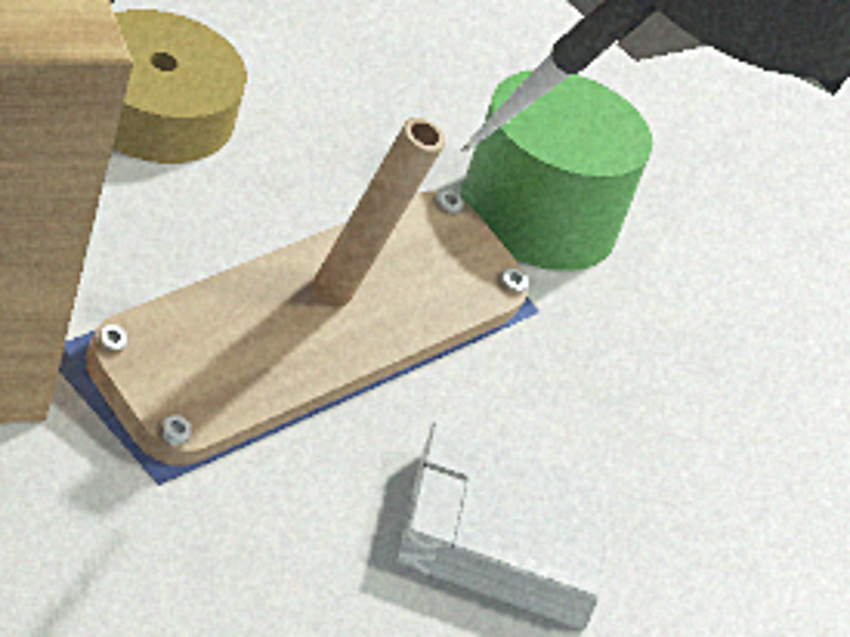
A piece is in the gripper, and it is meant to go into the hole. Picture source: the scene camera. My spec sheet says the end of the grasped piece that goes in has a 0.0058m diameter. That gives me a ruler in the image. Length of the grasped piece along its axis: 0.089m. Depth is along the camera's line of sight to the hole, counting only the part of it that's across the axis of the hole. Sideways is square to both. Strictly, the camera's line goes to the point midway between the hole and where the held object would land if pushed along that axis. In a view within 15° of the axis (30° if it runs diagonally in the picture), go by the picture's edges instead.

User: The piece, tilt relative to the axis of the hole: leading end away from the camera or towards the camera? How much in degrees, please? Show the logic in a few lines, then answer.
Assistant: If it were straight, the piece would be seen about 48° from end-on
It's seen about 30° from end-on
Its back end leans 48 - 30 = 18° towards the camera, so its leading end points away from the camera
Answer: 18 degrees away
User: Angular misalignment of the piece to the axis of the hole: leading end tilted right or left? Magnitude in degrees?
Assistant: 8 degrees left
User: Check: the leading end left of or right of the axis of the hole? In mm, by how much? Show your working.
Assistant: Leading end at (463, 150), hole at (425, 133)
Gap along the axis ≈ 2.3 mm
Pushed straight in, it lands at (459, 157)
Its miss has a component of 41.4 px right
Scale that way ≈ 4.99 px/mm
Offset = 41.4 / 4.99 = 8.3 mm
Answer: 8.3 mm right
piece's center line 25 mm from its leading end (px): (511, 107)
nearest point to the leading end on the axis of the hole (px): (429, 126)
